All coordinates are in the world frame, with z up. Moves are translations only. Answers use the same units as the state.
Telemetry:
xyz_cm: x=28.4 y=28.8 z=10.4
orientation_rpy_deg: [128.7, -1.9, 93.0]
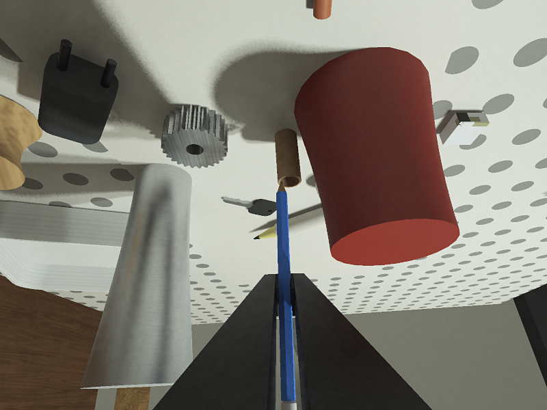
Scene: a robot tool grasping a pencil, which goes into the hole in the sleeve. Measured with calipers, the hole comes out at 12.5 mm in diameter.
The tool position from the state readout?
x=28.4 y=28.8 z=10.4
